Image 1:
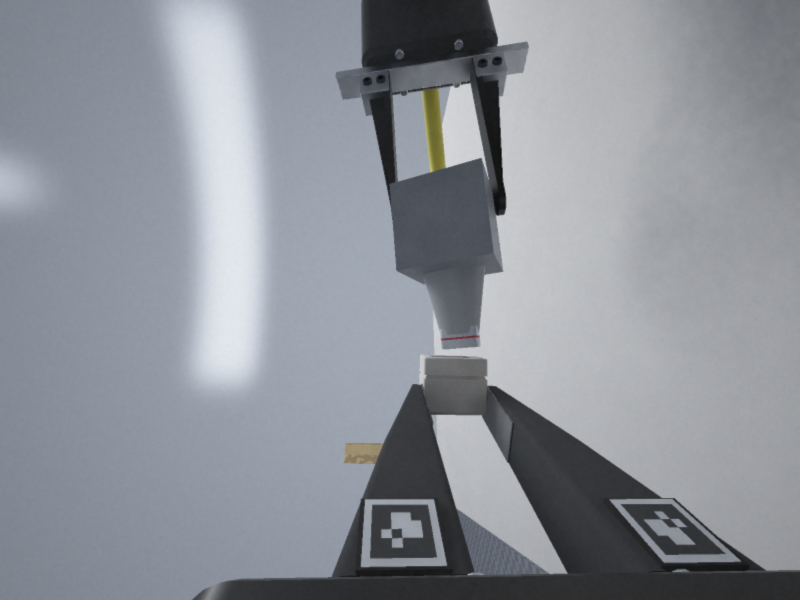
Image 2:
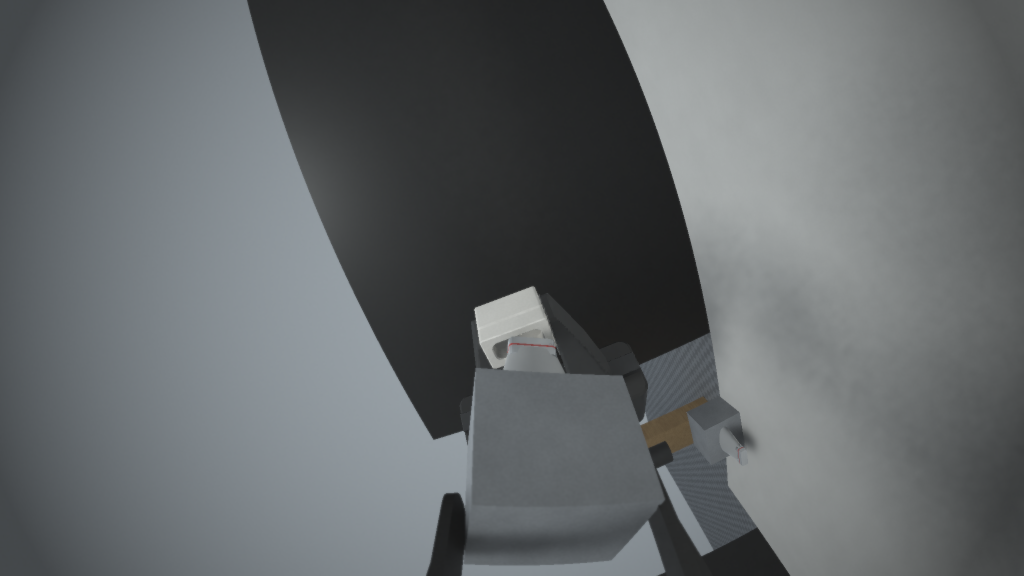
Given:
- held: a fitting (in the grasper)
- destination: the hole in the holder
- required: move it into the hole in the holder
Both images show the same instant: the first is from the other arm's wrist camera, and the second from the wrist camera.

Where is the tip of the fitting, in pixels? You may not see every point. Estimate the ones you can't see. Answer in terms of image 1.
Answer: (461, 348)
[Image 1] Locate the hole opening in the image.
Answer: (452, 356)
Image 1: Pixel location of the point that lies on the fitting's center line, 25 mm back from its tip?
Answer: (455, 294)
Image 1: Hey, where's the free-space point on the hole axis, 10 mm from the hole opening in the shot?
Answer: (452, 334)
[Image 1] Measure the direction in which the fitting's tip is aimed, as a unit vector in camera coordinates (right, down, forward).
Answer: [0.08, 0.98, -0.16]
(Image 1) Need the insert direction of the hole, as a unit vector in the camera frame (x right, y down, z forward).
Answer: [-0.03, 1.00, -0.09]
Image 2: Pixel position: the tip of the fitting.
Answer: (530, 343)
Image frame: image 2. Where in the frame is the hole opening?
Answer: (519, 345)
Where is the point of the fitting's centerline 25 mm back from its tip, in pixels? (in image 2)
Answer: (536, 391)
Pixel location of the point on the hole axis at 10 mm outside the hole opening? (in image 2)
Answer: (523, 362)
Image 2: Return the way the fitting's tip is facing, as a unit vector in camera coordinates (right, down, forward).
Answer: [-0.03, -0.50, 0.87]
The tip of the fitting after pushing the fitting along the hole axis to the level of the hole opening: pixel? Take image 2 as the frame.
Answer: (528, 337)
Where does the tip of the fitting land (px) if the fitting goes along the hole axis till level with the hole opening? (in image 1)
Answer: (461, 356)
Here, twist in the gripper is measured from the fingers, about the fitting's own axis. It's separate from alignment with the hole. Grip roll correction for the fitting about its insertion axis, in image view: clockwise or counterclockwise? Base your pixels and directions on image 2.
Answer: counterclockwise
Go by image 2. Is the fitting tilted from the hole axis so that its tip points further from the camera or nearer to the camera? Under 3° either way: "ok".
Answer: Further
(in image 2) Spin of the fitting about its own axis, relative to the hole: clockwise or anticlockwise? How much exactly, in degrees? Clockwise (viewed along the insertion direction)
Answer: 26° clockwise
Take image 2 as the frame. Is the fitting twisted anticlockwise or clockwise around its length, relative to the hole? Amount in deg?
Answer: 26° clockwise
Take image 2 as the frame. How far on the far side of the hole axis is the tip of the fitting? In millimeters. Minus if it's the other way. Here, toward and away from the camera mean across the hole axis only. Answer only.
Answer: -2.4
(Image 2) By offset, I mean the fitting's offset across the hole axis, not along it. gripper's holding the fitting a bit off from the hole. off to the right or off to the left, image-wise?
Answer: to the right
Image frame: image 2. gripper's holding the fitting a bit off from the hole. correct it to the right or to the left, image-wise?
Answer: to the left
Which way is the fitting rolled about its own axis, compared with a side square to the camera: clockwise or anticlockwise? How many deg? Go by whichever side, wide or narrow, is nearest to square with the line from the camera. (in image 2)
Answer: 15° clockwise
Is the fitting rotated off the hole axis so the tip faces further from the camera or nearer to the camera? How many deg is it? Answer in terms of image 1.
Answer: 3° nearer
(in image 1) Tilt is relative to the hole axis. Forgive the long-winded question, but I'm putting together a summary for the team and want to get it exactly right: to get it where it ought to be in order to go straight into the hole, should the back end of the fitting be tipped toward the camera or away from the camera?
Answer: Toward
